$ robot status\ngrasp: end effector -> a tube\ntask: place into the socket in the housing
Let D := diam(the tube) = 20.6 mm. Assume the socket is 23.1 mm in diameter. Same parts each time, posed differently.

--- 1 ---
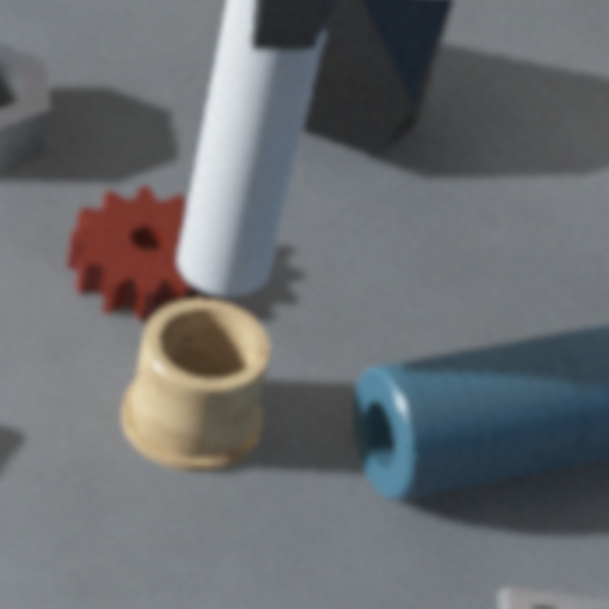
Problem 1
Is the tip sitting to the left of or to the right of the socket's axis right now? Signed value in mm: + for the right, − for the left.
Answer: 0.0
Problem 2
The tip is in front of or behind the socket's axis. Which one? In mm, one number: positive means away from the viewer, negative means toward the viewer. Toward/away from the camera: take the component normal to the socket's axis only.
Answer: 0.0
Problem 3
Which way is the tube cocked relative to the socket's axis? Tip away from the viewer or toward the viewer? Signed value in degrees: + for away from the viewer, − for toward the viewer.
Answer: 0
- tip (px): (224,263)
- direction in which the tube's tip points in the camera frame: [-0.02, 0.63, 0.77]

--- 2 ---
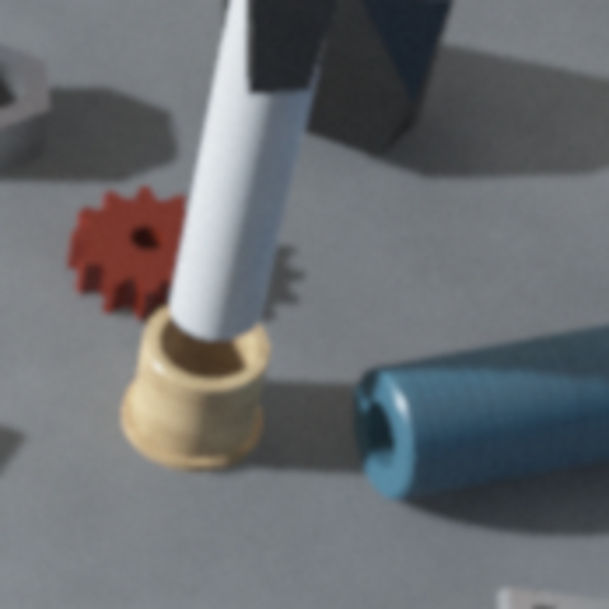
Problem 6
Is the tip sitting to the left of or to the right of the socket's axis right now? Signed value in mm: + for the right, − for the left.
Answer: 0.2
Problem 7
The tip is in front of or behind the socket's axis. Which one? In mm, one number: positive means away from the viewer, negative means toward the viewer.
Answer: 0.1
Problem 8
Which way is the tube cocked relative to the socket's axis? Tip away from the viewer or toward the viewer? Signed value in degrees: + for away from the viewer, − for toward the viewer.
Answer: -3
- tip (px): (215,309)
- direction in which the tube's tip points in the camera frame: [-0.03, 0.67, 0.75]

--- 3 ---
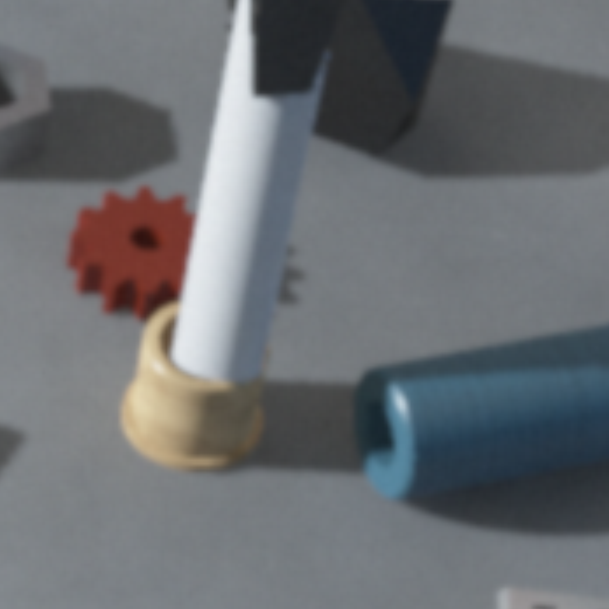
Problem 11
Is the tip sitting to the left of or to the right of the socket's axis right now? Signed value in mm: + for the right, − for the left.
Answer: 3.0
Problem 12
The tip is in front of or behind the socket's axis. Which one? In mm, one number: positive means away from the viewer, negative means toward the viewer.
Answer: -9.7
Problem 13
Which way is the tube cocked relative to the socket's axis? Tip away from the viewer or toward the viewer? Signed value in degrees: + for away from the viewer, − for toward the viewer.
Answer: -22
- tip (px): (217,361)
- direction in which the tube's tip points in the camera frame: [-0.10, 0.87, 0.49]

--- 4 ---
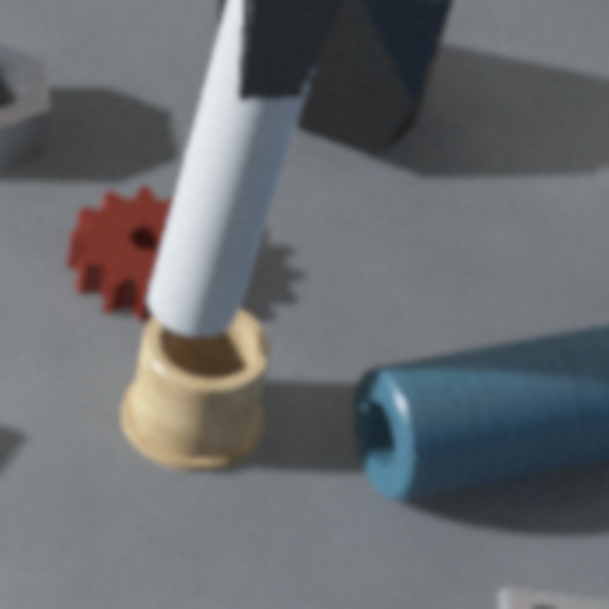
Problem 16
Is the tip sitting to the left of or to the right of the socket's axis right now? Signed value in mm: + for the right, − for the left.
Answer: -5.0
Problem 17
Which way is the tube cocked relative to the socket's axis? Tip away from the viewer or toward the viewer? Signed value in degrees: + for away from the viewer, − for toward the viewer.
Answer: -1
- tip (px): (193,304)
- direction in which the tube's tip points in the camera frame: [-0.08, 0.64, 0.77]

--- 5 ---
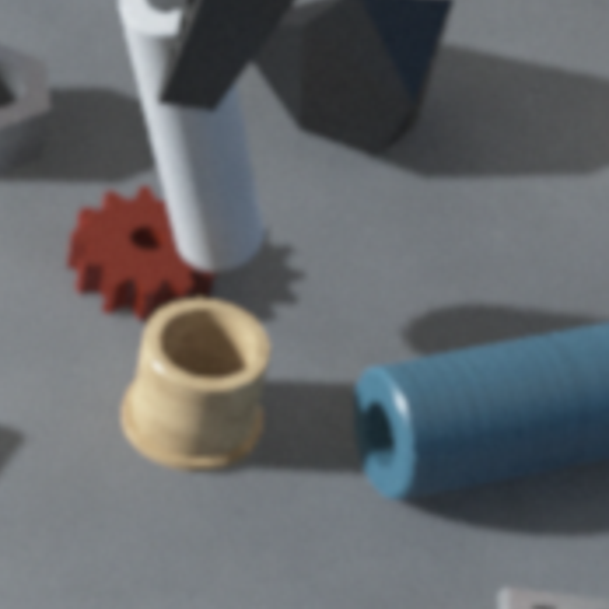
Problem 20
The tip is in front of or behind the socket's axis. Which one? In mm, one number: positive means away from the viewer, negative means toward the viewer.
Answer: 33.0
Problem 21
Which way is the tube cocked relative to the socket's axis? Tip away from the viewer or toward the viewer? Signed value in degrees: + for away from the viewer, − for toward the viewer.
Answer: 17
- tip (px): (220,233)
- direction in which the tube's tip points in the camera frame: [0.26, 0.42, 0.87]

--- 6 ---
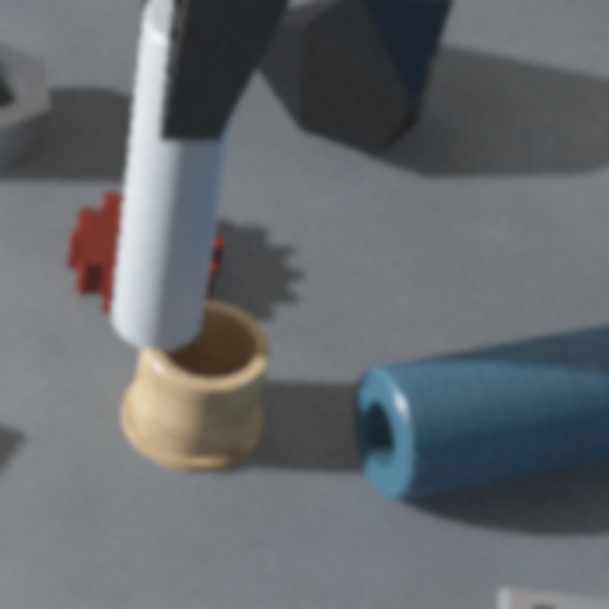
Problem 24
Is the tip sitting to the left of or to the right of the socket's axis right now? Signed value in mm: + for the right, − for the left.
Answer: -12.7
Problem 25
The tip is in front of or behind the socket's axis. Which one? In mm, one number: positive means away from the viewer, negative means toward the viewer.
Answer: 4.6
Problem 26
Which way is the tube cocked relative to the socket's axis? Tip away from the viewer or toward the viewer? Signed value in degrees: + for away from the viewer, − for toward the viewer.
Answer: 5
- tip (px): (157,316)
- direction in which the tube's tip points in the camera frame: [0.04, 0.57, 0.82]
